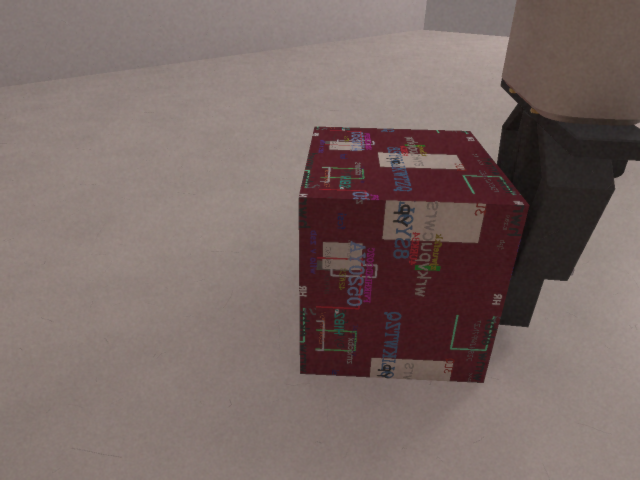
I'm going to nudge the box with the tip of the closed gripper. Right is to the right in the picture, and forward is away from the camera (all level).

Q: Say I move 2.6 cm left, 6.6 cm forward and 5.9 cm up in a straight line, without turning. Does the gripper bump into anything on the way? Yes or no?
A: Yes
